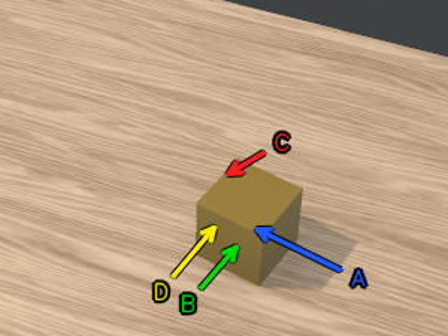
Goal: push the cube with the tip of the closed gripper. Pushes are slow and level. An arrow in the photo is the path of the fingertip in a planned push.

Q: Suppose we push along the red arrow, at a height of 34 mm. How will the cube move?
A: It slides, and turns counterclockwise by about 30° (seen from above).
